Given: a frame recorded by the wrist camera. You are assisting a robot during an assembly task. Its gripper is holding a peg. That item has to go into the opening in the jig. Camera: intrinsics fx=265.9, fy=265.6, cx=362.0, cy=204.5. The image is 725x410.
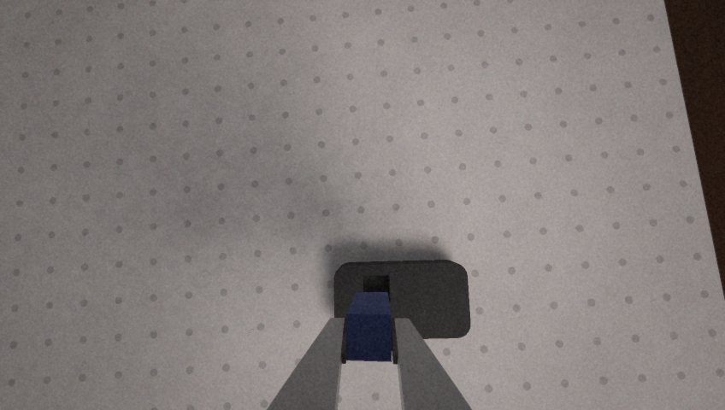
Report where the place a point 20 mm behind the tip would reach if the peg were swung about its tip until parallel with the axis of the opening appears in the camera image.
[372, 323]

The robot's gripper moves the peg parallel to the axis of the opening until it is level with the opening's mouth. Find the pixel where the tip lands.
[371, 292]

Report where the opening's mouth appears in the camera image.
[376, 288]

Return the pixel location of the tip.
[372, 308]

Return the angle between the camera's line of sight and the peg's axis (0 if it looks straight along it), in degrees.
14

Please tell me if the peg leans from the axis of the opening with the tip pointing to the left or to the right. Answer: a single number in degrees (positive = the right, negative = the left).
+2

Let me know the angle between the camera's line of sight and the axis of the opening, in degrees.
12

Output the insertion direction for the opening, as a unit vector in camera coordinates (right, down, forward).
[0.02, 0.09, 1.00]

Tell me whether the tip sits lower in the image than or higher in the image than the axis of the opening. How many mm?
2.3 mm lower

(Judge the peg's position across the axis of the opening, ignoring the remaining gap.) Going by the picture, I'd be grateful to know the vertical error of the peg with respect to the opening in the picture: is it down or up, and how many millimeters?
Down, 2.3 mm

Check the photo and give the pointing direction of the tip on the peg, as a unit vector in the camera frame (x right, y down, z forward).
[0.06, 0.12, 0.99]

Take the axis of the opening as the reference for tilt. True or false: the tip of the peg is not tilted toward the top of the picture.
True

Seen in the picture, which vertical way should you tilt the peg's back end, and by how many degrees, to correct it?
Down, 2°

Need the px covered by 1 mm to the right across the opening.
1.7
